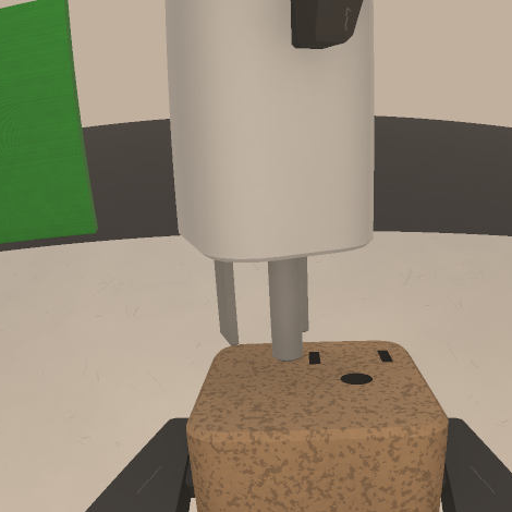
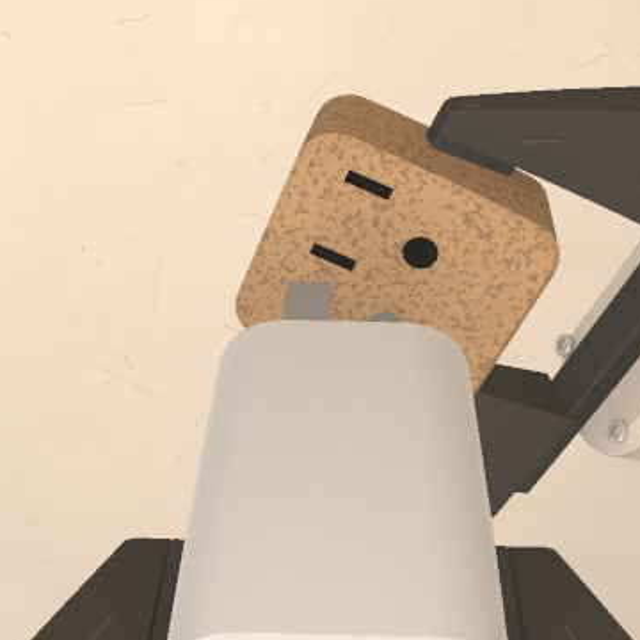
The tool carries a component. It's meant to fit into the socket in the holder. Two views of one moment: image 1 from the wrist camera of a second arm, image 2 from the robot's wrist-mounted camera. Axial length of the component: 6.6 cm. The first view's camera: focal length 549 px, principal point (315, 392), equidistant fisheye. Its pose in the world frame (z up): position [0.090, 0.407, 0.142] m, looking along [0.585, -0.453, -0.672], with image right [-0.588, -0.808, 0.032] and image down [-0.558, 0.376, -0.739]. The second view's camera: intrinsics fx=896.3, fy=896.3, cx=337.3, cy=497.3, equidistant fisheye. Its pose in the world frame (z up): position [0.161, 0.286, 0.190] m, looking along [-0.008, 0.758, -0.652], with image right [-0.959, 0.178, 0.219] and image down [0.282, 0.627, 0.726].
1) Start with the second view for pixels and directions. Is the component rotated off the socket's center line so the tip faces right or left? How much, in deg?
left, 6°
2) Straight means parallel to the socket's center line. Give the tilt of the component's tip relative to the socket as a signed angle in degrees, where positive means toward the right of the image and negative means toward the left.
-6°
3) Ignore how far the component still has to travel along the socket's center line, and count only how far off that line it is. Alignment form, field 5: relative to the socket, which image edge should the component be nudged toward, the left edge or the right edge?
Right edge
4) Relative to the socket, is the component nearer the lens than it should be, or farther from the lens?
Farther
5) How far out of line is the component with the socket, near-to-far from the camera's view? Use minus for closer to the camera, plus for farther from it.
+12.8 mm
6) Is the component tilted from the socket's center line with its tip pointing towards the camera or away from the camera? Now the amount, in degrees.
towards, 2°
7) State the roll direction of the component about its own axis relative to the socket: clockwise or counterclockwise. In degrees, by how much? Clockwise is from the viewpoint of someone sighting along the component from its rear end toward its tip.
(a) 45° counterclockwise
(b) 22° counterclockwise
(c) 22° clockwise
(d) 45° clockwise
b
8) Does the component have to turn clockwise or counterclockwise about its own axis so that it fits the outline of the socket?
clockwise
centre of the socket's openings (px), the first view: (352, 366)
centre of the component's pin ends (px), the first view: (274, 343)
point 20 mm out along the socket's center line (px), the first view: (353, 249)
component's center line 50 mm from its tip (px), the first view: (262, 31)
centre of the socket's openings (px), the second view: (383, 236)
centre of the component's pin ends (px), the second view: (344, 322)
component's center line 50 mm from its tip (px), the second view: (339, 587)
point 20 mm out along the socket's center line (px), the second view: (371, 304)
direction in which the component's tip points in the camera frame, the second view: [0.02, -0.70, 0.71]
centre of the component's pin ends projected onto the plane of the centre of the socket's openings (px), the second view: (348, 307)
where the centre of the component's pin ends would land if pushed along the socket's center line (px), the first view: (275, 369)
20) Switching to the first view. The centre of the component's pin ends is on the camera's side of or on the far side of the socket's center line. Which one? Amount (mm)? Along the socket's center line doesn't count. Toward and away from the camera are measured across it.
camera's side, 0.6 mm
